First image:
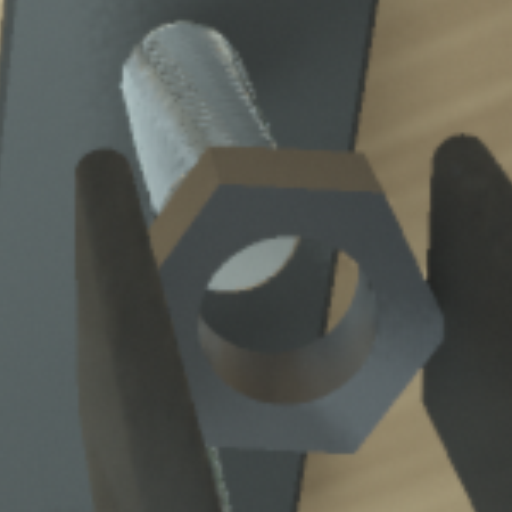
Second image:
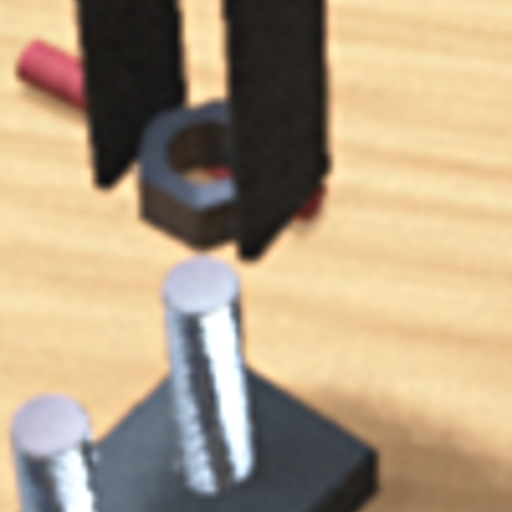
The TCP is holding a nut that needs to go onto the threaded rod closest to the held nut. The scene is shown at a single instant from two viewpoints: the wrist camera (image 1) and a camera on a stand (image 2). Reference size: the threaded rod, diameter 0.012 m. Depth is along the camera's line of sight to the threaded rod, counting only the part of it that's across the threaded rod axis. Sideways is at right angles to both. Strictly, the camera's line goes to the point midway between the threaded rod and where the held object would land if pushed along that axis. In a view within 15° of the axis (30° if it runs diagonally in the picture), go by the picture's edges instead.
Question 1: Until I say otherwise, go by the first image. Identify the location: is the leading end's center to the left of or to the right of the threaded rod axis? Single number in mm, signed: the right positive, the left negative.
1.9
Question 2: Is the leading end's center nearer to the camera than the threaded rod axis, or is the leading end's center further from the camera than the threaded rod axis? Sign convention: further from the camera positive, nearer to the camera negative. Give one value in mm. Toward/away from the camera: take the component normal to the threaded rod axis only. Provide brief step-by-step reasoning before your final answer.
The first image: leading end at (273, 274), threaded rod at (230, 226)
The second image: leading end at (211, 199), threaded rod at (200, 284)
Let g be the gap along the axis, d the offset away from the first image's camera, and s the offset to the right in the first image
s ≈ 1.9 mm
In the first image it looks 4.3 mm out along the axis: 0.35 g + 0.94 d - 0.01 s = 4.3
In the second image it looks 12.2 mm out along the axis: 0.63 g - 0.73 d - 0.26 s = 12.2
Solving: g = 17.8 mm, d = -2.0 mm
Answer: -2.0
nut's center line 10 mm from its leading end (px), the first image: (287, 320)
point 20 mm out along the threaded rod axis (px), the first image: (259, 317)
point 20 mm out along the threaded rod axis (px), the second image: (194, 197)
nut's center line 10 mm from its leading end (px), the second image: (208, 152)
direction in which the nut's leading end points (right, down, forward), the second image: [-0.01, 0.69, 0.73]
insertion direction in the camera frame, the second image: [-0.02, 0.66, 0.75]
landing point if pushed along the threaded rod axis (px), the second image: (216, 276)
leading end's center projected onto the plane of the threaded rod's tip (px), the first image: (245, 197)
